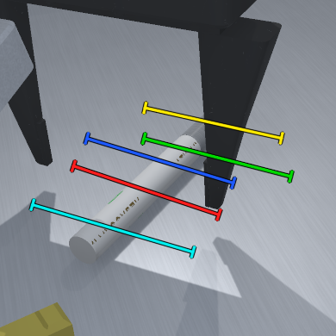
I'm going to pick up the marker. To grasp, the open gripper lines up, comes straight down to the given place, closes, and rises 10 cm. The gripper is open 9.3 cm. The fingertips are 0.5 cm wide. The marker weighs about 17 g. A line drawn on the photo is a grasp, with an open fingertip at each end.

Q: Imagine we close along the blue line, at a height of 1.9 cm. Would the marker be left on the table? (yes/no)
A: yes
